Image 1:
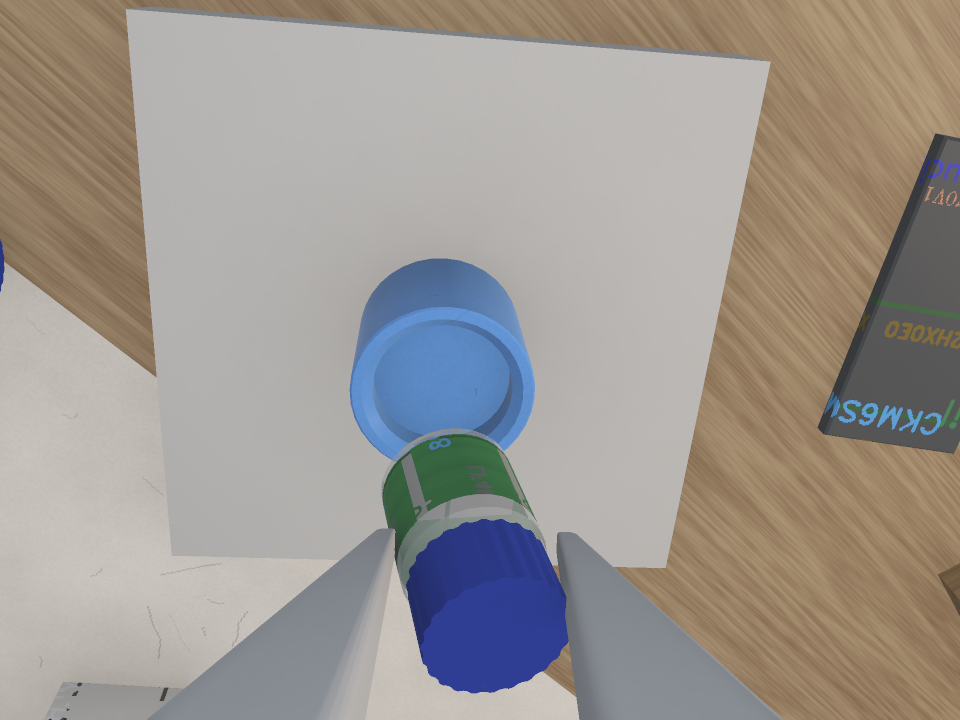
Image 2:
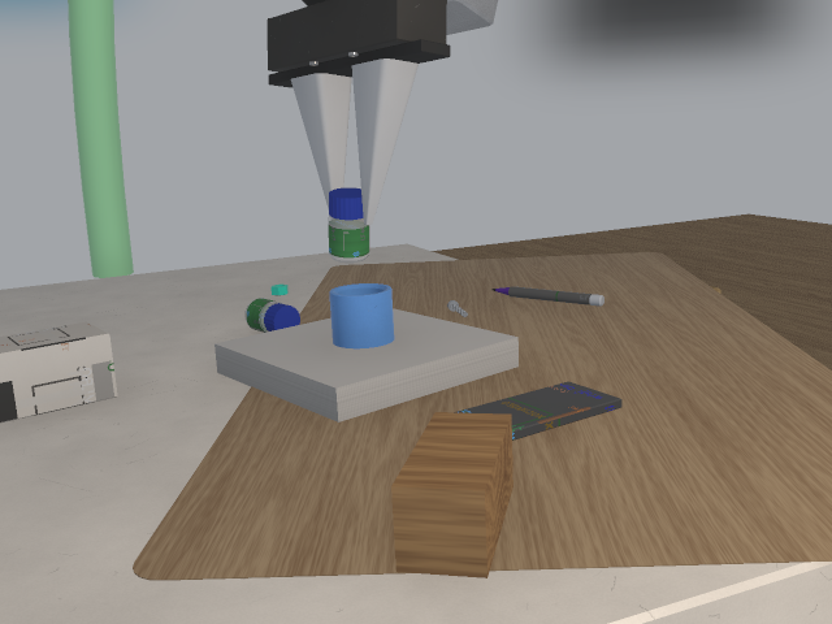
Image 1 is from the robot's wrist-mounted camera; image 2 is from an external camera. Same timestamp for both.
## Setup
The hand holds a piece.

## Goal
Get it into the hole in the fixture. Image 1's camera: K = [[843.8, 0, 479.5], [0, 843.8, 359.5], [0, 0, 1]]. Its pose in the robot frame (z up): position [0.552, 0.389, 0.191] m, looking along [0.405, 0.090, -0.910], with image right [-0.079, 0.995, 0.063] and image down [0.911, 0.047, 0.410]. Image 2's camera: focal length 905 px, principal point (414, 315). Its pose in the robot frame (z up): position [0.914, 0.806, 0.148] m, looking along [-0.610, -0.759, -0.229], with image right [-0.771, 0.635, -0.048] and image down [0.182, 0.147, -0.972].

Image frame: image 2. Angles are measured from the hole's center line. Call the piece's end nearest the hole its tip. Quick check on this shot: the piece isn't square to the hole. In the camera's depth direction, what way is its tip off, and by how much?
Away from the camera, 10°
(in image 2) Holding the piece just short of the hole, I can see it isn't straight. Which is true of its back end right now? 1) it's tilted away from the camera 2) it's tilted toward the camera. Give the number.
2
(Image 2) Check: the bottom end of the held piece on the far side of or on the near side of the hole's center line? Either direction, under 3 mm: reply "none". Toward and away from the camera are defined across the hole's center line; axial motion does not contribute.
near side
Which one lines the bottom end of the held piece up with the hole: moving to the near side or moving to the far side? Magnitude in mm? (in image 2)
4 mm to the far side
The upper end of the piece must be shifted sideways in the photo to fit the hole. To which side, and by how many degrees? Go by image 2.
Left, 3°
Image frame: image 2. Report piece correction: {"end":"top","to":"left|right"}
{"end":"top","to":"left"}
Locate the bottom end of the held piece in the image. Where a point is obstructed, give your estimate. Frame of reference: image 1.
(444, 477)
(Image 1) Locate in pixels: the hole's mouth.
(443, 394)
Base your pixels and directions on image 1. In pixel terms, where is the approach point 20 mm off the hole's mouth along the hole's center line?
(445, 447)
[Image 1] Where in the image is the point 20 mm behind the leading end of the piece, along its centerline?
(470, 554)
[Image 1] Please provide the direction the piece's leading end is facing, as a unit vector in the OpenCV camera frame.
[-0.23, -0.47, 0.85]
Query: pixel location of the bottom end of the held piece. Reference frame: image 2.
(349, 257)
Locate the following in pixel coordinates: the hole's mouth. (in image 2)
(360, 289)
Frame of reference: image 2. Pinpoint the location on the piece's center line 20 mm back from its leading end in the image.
(348, 222)
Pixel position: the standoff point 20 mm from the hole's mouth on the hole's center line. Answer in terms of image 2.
(358, 254)
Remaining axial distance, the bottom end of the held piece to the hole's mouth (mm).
19 mm
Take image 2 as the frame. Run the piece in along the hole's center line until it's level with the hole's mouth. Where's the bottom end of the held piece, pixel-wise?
(351, 291)
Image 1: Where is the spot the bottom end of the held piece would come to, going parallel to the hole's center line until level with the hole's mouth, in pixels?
(442, 423)
